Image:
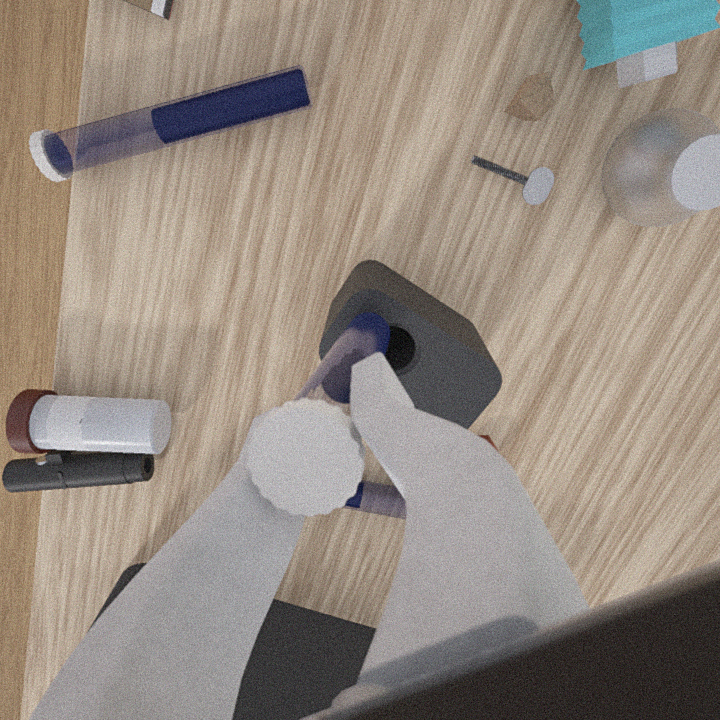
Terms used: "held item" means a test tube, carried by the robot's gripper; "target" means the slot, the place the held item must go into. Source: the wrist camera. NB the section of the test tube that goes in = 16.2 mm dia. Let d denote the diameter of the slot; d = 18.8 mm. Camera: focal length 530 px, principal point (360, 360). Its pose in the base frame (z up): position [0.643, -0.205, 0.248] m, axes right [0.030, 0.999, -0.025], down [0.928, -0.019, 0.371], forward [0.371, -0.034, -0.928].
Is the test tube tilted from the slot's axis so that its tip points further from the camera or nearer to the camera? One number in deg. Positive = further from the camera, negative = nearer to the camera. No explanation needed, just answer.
+7.8

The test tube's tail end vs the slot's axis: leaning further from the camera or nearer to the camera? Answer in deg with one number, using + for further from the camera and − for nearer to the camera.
-7.8

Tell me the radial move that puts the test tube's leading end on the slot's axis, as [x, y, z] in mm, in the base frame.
[7.9, 8.6, 0.0]

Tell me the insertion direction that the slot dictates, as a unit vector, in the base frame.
[0.00, 0.00, -1.00]

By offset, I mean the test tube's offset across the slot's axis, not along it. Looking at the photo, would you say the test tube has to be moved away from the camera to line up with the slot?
Yes

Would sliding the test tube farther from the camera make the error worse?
No

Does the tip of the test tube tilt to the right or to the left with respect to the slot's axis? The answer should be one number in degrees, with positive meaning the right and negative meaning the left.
+4.7

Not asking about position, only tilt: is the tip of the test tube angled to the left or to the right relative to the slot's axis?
Right

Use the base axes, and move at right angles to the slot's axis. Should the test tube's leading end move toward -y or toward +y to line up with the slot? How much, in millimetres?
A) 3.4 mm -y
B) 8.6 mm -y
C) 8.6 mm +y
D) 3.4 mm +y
C
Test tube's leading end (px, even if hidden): (369, 332)
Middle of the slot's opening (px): (391, 350)
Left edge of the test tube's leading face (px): (350, 333)
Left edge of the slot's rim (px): (367, 351)
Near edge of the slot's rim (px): (391, 327)
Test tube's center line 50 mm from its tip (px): (352, 366)
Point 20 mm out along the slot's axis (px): (393, 370)
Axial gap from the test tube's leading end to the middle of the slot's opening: 1.3 mm
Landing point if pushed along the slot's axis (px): (369, 331)
